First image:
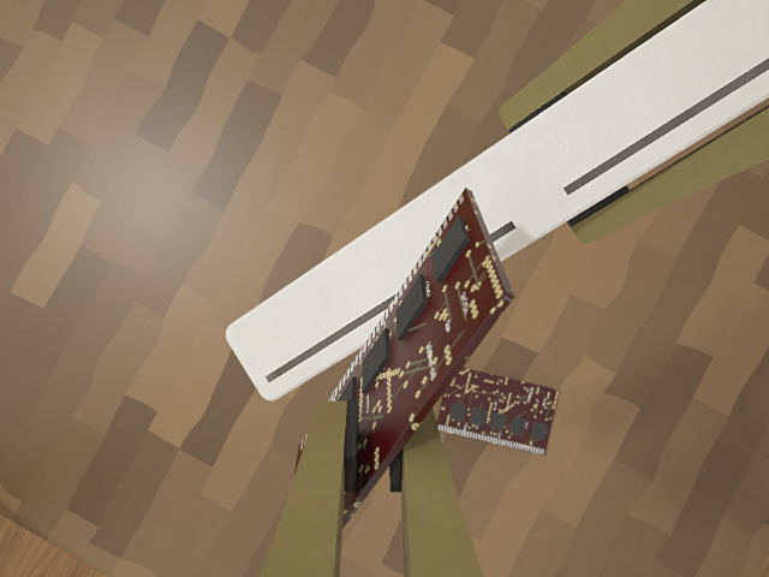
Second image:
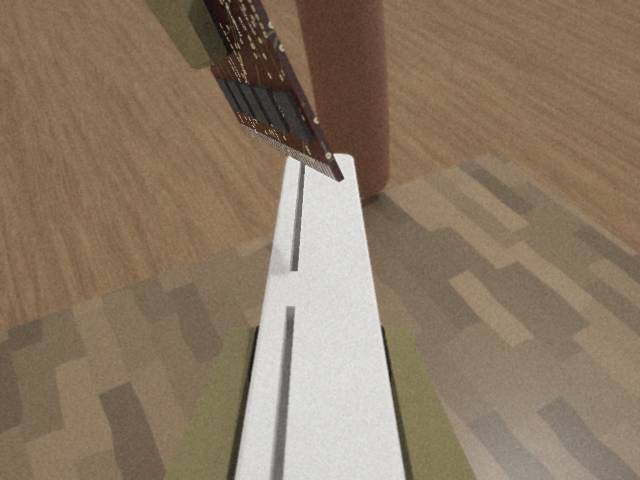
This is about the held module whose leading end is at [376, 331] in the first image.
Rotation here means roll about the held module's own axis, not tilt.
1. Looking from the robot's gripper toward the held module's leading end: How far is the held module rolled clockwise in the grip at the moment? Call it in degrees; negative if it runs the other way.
28

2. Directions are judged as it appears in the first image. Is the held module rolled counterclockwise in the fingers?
no

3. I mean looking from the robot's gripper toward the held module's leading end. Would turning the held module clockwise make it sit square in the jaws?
no

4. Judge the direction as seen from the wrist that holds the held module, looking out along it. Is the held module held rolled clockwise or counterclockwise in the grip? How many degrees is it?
28° clockwise
